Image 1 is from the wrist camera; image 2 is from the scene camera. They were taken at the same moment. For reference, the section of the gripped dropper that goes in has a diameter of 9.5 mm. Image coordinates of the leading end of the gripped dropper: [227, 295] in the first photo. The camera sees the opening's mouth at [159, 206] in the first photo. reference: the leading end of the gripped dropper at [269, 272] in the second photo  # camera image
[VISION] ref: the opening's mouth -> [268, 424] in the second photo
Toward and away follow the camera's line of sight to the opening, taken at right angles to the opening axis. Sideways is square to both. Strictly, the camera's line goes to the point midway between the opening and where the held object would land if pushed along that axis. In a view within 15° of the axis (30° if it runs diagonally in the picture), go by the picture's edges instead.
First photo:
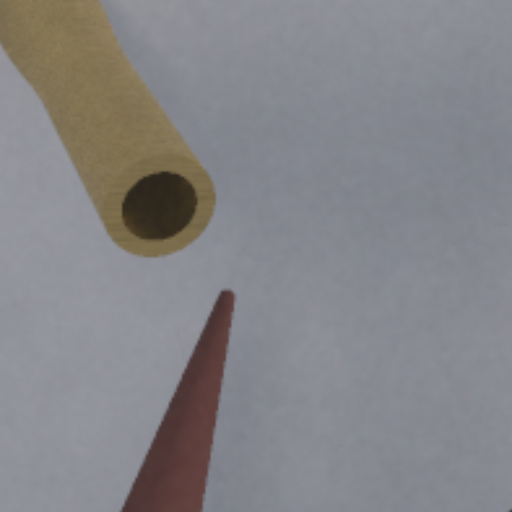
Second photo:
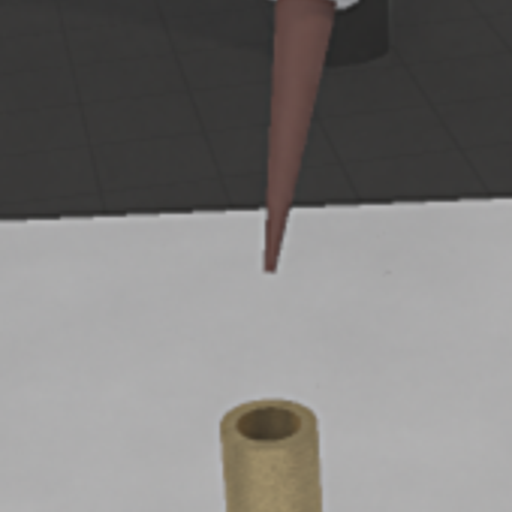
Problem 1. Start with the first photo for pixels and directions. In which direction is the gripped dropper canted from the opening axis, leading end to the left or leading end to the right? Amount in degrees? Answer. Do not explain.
31 degrees right
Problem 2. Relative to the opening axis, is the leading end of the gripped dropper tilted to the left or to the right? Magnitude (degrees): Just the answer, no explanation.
31 degrees right
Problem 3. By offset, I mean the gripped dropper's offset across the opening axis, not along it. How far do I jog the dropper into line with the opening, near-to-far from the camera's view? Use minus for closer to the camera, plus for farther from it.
+2.3 mm
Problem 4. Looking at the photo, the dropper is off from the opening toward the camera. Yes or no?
Yes
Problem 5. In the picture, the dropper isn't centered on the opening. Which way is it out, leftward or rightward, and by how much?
Rightward, 1.5 mm
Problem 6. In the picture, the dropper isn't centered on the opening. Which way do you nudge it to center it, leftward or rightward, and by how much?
Leftward, 1.5 mm
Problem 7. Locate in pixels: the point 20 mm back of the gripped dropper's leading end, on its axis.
[190, 419]
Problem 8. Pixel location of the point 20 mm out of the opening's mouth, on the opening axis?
[202, 279]
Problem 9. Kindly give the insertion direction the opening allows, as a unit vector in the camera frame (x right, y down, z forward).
[-0.13, -0.48, 0.87]
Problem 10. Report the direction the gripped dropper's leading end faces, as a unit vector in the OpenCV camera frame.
[0.35, -0.65, 0.68]
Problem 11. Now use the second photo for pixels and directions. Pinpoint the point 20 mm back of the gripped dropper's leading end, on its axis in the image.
[286, 145]
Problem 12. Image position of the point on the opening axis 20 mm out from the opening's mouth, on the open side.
[261, 314]
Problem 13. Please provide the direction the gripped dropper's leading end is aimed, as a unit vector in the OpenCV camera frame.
[-0.14, 0.99, -0.07]
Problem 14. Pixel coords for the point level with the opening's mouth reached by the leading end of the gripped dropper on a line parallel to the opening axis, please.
[279, 430]
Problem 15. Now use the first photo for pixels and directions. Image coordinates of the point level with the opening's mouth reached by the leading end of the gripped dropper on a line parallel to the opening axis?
[162, 188]
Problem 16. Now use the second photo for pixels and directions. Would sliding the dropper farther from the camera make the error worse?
No
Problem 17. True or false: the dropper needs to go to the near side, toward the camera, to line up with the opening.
False
